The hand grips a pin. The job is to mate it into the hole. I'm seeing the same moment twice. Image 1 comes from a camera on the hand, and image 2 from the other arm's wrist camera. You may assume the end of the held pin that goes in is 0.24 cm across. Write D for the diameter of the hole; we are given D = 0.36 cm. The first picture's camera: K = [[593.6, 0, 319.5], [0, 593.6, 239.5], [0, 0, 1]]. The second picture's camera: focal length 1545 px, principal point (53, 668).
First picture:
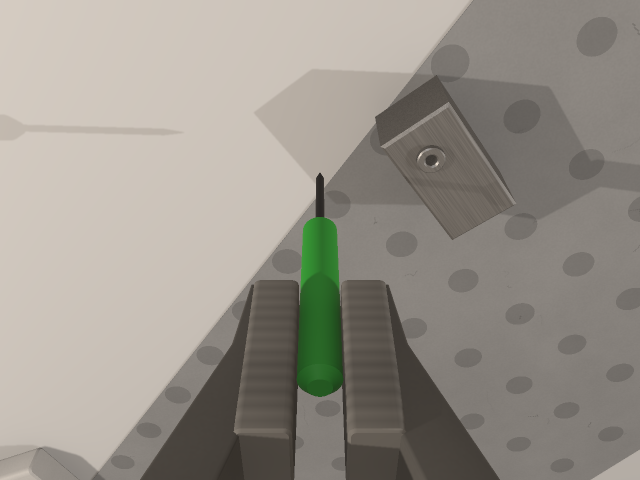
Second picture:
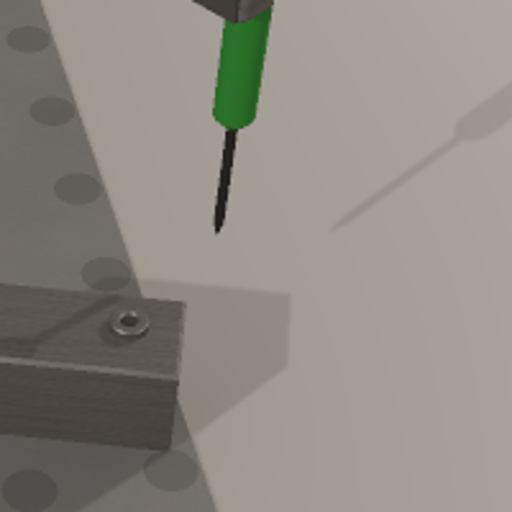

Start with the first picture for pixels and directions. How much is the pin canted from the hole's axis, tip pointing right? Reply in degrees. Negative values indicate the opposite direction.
0.0
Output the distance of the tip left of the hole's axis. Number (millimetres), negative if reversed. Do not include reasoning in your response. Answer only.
33.4
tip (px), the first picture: (320, 173)
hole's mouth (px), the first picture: (431, 161)
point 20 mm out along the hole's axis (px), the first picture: (442, 195)
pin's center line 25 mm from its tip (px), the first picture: (320, 218)
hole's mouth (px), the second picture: (129, 319)
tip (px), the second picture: (216, 234)
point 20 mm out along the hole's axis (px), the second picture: (135, 244)
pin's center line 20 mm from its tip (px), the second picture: (227, 159)
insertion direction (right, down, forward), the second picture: [-0.03, 0.56, 0.83]
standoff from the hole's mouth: 0.1 mm
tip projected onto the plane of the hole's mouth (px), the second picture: (216, 235)
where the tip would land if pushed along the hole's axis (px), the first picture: (320, 172)
